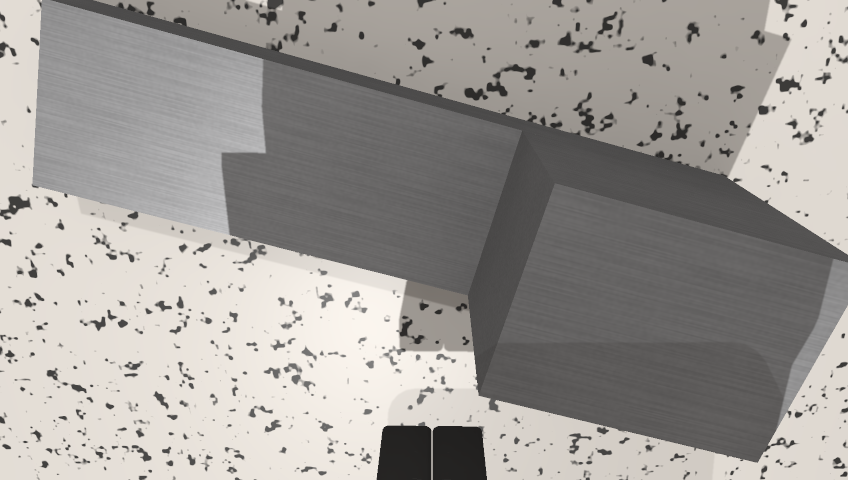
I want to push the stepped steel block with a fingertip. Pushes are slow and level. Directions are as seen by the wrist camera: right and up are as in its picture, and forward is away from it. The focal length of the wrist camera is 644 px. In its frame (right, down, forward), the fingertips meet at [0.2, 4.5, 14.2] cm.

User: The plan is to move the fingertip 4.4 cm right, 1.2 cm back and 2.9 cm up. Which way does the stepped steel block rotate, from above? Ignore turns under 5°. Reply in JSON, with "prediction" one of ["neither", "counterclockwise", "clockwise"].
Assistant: {"prediction": "counterclockwise"}

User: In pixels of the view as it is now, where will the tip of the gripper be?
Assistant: [652, 317]

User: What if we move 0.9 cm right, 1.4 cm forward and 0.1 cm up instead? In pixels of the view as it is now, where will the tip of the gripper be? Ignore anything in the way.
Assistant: [468, 420]

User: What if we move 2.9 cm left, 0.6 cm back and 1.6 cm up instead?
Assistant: [295, 378]

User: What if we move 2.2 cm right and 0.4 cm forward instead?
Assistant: [527, 438]
